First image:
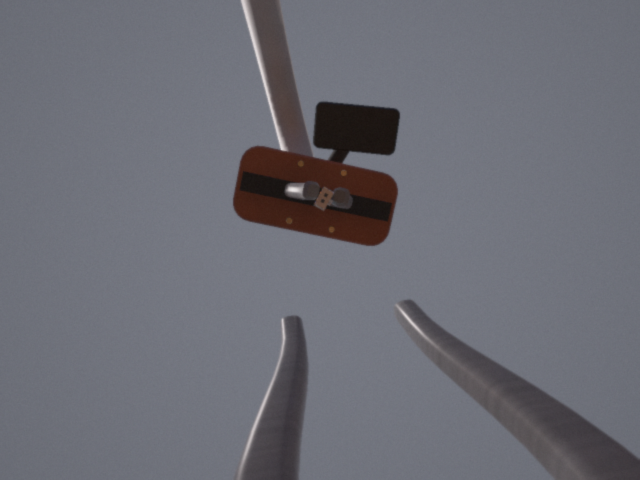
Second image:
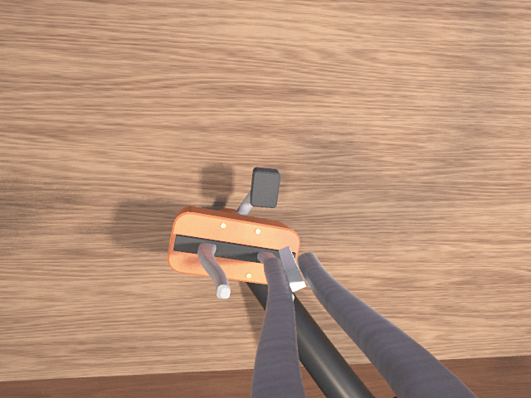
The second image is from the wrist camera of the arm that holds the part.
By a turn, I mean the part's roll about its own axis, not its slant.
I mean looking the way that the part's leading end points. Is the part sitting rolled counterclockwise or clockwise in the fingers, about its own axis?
counterclockwise
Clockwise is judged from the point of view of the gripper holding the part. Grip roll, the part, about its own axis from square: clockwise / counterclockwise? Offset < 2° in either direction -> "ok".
counterclockwise
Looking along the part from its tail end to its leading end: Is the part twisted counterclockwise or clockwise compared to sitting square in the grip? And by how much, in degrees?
18° counterclockwise
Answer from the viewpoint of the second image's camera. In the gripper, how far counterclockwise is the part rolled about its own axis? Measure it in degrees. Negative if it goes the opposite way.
18
